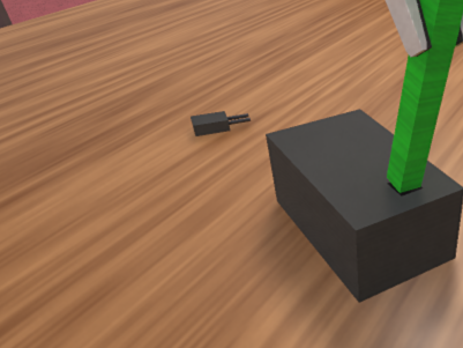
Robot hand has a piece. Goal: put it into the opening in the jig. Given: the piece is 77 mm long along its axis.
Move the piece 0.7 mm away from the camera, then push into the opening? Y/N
No. That move goes the wrong way. Tilt the piece's top 7.9° left and 4.3° away from the camera, pivoting on its tip. Shift the piece 0.7 mm toward the camera. Then guide it straight in.
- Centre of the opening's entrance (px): [405, 185]
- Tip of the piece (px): [403, 182]
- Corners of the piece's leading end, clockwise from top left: [386, 177], [407, 171], [421, 186], [399, 192]
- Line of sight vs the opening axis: 56.0°
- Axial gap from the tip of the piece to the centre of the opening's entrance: 1.1 mm
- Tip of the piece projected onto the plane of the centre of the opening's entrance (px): [403, 184]
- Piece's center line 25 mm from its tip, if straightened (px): [406, 112]
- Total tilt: 9.0°
